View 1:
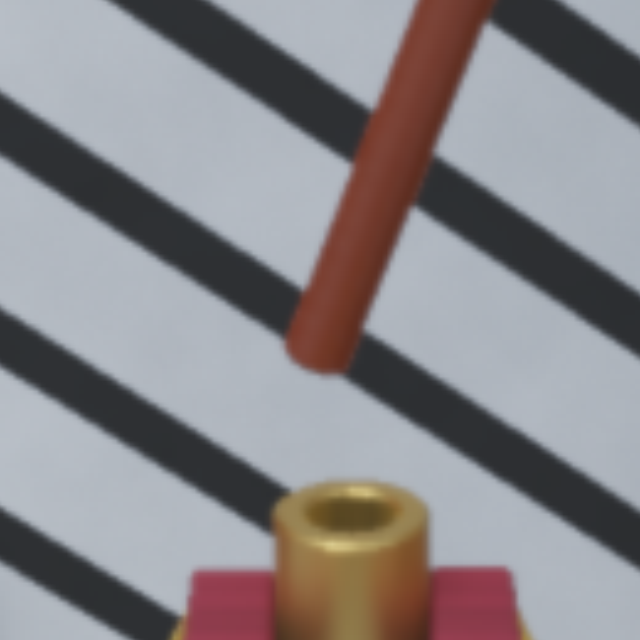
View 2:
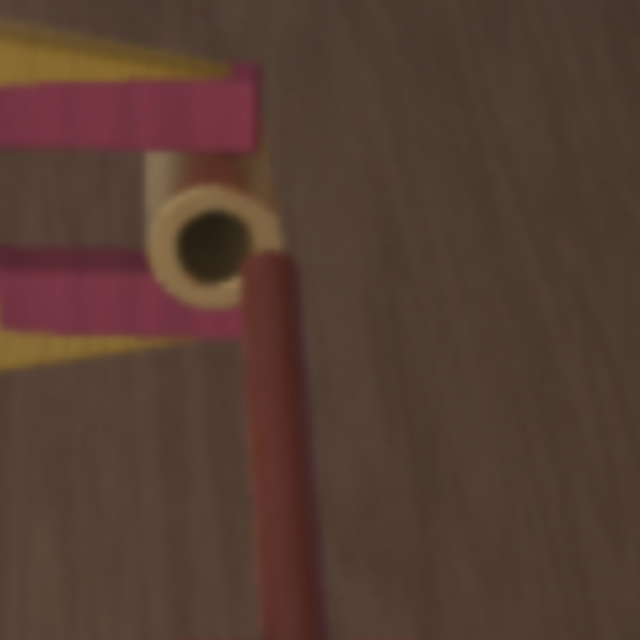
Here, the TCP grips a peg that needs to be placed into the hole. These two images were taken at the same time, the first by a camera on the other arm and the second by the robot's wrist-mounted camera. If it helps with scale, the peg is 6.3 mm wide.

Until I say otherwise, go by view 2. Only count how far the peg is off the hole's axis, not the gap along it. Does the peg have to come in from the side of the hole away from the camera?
No
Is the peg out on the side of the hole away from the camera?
No
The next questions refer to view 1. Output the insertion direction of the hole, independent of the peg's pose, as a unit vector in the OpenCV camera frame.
[0.00, 0.92, 0.38]
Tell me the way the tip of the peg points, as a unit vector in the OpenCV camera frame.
[-0.35, 0.86, 0.36]
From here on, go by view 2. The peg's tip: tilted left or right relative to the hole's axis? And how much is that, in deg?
right, 3°
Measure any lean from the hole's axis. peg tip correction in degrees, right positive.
-3
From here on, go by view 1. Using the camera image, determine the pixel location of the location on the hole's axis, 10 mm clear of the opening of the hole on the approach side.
(351, 408)
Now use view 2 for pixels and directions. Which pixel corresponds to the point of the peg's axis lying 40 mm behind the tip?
(292, 589)
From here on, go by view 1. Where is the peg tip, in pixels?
(313, 362)
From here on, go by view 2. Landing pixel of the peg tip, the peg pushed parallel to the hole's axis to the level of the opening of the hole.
(261, 218)
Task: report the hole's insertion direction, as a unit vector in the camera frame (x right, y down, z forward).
[-0.08, -0.47, 0.88]
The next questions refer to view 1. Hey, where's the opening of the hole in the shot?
(352, 510)
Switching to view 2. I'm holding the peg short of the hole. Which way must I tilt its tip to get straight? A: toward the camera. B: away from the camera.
B
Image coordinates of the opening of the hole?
(215, 249)
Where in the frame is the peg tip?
(268, 268)
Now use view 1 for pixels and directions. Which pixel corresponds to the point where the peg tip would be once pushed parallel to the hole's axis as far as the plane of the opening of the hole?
(314, 487)
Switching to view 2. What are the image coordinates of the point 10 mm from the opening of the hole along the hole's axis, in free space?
(219, 290)
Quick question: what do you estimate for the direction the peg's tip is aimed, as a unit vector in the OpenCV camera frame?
[-0.07, -0.75, 0.66]
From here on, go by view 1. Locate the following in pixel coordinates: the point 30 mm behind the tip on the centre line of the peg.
(433, 57)
